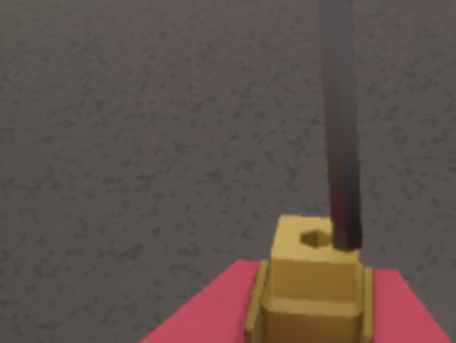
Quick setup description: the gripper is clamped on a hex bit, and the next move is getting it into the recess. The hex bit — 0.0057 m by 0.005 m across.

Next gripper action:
Swing the hex bit's back end 5 degrees right, pivoting on its tip. Move the hex bit 5 mm left and 3 mm away from the camera. Then slide it straight in.
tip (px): (347, 245)
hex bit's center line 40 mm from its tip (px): (335, 9)
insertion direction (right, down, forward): [-0.04, 0.97, 0.24]
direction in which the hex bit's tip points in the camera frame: [0.05, 0.97, 0.24]
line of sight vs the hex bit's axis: 60 degrees
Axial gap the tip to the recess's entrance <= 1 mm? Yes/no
yes
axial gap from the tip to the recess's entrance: 0 mm
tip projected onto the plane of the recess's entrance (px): (347, 247)
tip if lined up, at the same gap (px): (317, 236)
